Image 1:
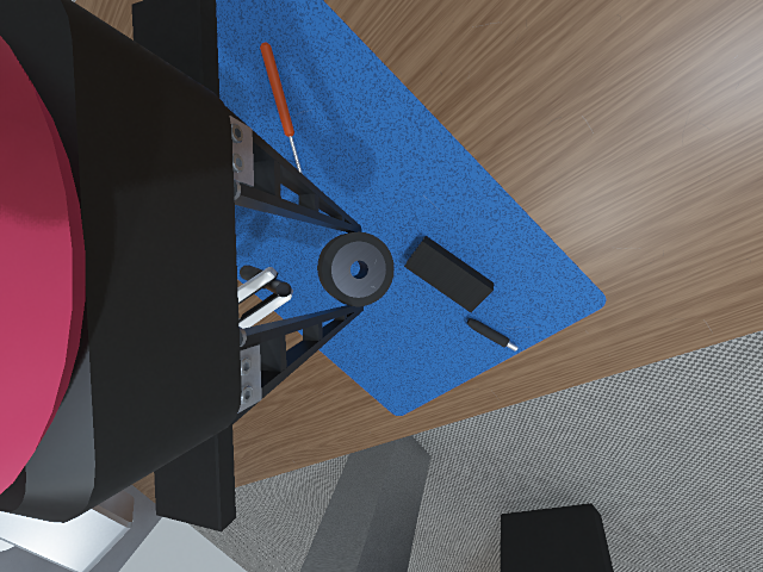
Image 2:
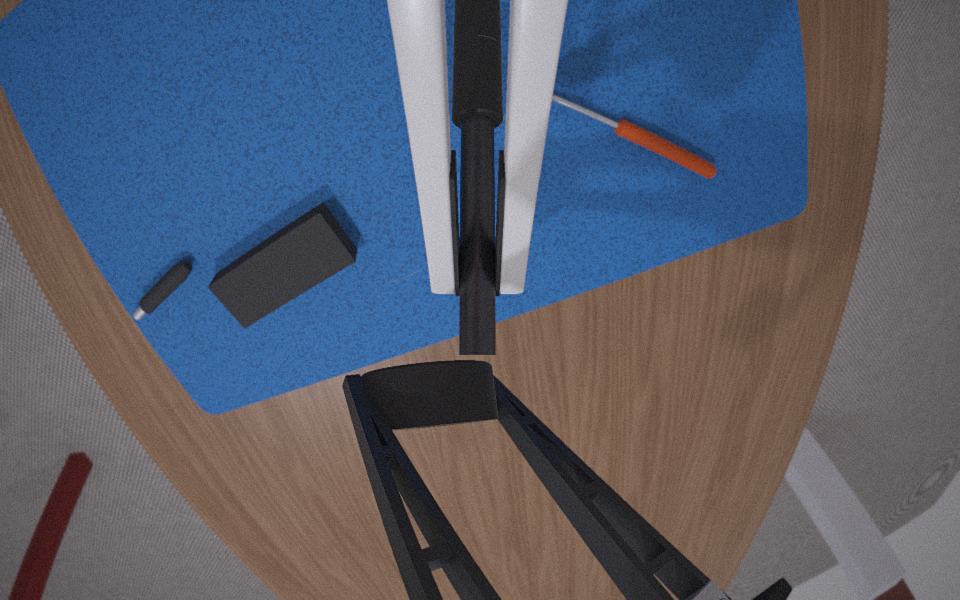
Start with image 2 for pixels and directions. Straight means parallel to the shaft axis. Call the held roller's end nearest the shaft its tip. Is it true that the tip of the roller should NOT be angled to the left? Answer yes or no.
yes
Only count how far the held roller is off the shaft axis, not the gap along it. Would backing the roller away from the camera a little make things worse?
Yes
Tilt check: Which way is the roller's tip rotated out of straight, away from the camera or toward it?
The tip is rotated 8° away from the camera.
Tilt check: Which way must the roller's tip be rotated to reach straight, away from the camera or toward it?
The tip must be rotated 8° toward the camera.
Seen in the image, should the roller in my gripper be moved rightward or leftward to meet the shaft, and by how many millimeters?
Rightward, 13.5 mm
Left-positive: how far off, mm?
13.5 mm
